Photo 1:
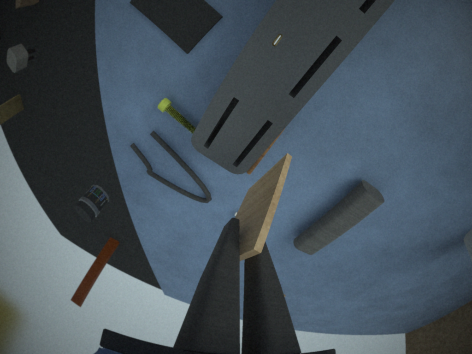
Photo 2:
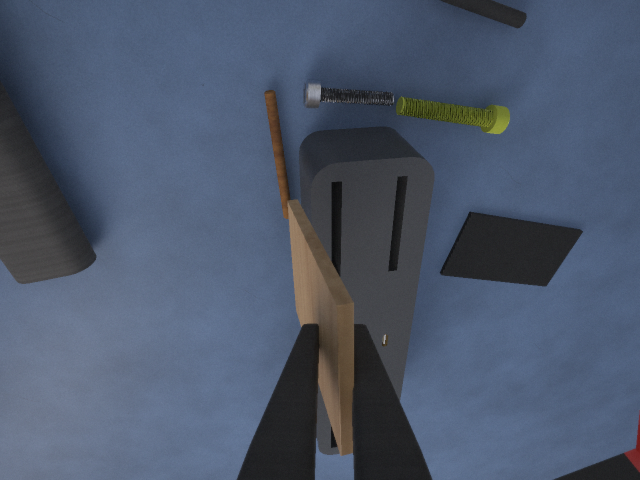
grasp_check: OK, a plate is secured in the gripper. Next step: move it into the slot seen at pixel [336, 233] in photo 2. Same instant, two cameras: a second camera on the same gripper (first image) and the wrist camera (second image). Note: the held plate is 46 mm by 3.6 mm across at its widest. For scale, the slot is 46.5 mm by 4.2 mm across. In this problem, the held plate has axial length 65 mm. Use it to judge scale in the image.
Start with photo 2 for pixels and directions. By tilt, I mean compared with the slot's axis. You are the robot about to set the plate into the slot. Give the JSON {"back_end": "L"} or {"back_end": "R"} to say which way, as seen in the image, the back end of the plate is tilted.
{"back_end": "R"}
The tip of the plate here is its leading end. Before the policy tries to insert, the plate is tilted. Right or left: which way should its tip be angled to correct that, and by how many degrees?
Right, 5 degrees
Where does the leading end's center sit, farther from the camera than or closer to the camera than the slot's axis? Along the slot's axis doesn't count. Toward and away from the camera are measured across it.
Closer
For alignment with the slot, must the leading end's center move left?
No
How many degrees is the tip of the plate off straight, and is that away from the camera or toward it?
6°, away from the camera
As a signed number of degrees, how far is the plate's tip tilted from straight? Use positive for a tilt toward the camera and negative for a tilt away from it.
-6°
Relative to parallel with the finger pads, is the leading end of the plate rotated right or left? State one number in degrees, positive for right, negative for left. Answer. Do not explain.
-15
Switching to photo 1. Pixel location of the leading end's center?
(268,174)
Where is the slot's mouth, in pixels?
(251,145)
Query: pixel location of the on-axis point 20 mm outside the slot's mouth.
(245,161)
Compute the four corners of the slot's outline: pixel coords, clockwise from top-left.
(267,119), (272,123), (236,167), (232,164)
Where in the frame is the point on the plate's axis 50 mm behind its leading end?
(242,236)
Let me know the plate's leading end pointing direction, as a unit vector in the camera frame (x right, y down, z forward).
[0.36, -0.65, 0.67]
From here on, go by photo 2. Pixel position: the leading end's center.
(296,257)
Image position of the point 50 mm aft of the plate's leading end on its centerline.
(330,344)
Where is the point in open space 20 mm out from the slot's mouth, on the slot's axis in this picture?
(347,261)
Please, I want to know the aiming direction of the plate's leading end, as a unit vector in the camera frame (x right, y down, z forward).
[-0.23, -0.42, 0.88]
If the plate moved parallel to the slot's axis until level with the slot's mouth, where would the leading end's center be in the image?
(292,235)
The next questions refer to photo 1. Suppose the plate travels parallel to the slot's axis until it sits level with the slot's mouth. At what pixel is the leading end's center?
(270,160)
